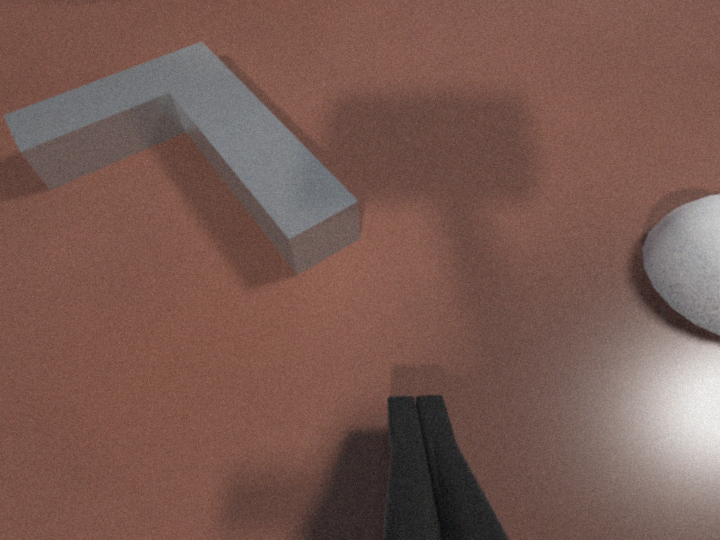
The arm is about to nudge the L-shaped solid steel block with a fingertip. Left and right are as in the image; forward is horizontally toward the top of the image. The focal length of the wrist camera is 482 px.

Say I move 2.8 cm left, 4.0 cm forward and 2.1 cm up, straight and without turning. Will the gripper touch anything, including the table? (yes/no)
no

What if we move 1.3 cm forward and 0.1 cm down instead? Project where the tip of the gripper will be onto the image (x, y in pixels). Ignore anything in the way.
(411, 359)

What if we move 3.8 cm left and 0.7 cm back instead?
(234, 445)

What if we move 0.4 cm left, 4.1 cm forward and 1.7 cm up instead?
(391, 214)
